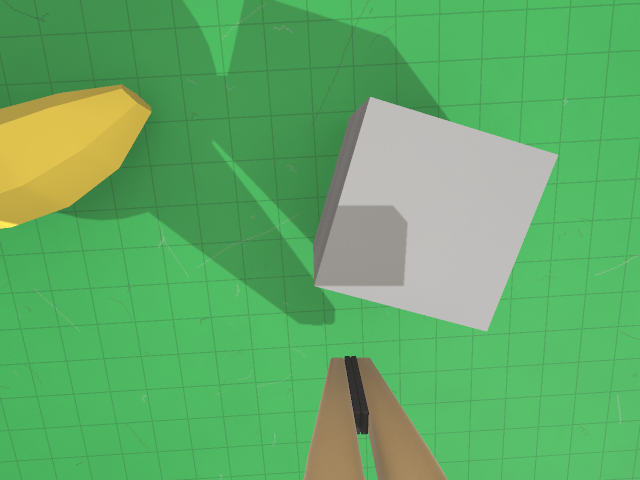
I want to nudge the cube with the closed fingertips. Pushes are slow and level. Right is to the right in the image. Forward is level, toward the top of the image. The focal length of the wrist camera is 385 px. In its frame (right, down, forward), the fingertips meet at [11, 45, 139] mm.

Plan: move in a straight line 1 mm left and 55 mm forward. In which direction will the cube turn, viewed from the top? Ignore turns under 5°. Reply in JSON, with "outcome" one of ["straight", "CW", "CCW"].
{"outcome": "CW"}
